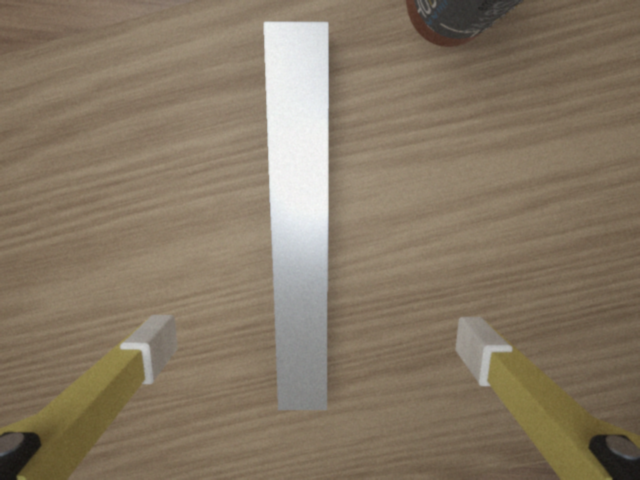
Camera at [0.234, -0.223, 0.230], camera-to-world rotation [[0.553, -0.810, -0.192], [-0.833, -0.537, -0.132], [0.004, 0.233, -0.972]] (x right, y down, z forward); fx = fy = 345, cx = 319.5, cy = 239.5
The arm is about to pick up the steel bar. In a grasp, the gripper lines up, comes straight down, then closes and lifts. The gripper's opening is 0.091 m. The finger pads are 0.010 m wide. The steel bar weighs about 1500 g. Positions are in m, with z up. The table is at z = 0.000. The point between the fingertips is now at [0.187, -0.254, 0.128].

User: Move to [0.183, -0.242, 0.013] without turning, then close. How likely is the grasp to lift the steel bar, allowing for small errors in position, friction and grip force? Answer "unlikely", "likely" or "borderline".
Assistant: borderline
